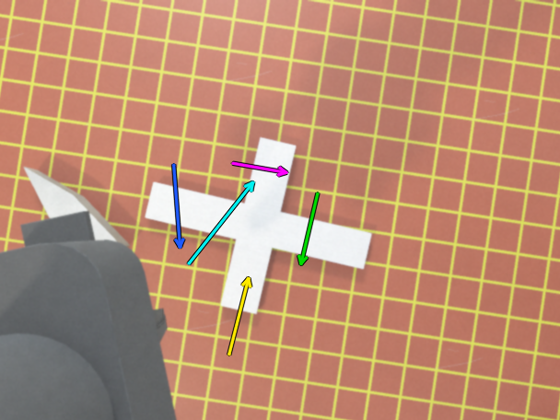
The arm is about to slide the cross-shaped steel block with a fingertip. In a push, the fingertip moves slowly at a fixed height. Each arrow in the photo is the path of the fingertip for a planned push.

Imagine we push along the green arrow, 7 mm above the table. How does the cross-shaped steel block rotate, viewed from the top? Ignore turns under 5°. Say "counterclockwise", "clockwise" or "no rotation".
clockwise
